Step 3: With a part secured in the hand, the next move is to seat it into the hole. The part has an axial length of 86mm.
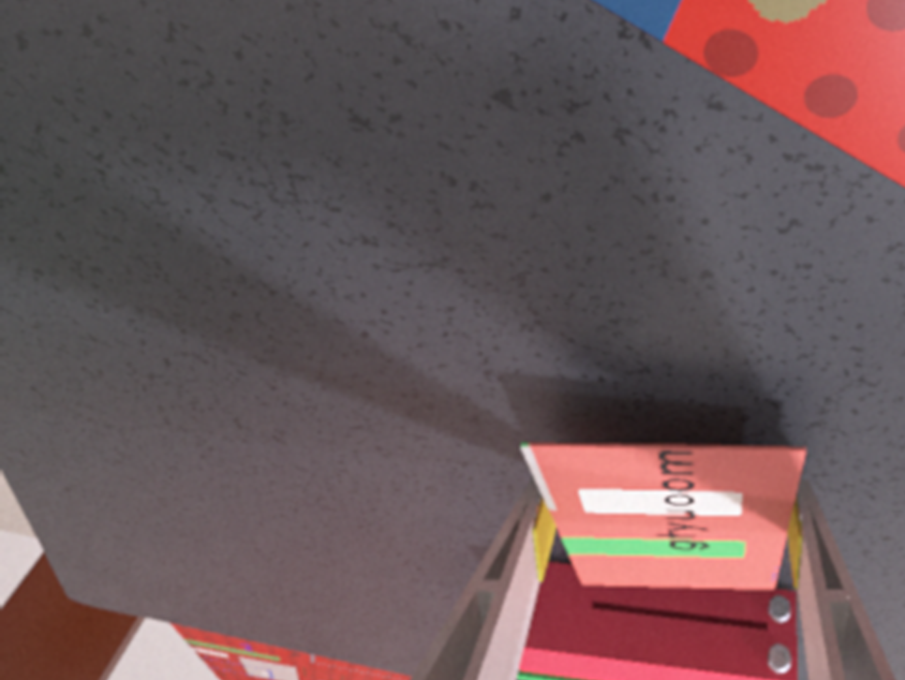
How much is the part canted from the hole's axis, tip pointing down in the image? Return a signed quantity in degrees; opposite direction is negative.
+1
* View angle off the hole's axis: 13°
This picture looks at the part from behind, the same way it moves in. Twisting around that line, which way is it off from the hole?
Counterclockwise.
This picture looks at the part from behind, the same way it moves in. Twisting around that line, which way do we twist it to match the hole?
Clockwise.
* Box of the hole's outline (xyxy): [591, 600, 766, 630]
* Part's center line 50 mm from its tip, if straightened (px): (671, 520)
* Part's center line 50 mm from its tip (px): (670, 518)
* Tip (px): (677, 585)
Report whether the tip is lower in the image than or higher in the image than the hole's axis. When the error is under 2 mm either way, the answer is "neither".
neither
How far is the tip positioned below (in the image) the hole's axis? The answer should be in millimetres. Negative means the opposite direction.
-0.9
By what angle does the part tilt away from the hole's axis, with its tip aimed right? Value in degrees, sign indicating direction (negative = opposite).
0
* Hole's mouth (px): (678, 615)
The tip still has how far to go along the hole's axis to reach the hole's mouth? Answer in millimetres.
Can't tell exactly from nearly end-on: probably 14 to 39 mm. A side view would help.
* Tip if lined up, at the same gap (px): (675, 589)
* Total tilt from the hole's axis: 1°
